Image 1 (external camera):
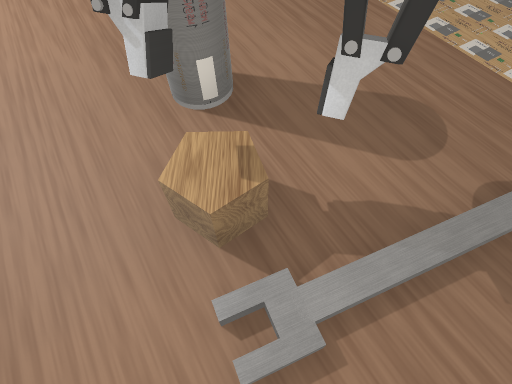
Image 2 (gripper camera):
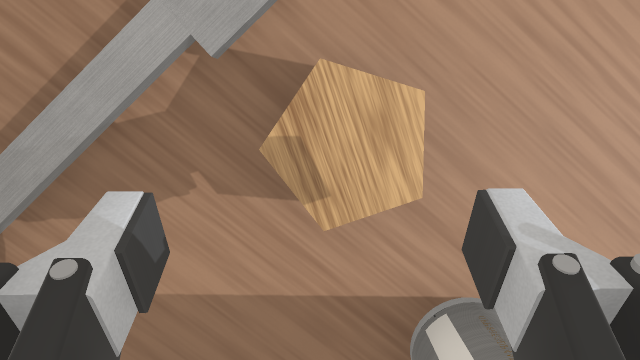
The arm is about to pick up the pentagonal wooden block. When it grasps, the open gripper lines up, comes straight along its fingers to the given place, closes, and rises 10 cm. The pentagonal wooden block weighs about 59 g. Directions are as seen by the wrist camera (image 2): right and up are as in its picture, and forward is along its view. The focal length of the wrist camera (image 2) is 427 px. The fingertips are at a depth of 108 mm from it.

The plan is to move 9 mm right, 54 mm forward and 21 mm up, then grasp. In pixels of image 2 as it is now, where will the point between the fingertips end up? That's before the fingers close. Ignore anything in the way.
(340, 151)

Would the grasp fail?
No.

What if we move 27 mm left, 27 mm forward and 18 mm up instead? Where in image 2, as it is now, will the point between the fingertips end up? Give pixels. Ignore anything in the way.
(230, 156)

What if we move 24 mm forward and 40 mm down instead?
(316, 344)

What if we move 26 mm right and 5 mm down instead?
(420, 241)

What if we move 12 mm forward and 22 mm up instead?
(316, 139)

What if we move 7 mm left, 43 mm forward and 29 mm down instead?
(296, 292)

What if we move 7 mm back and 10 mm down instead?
(315, 264)
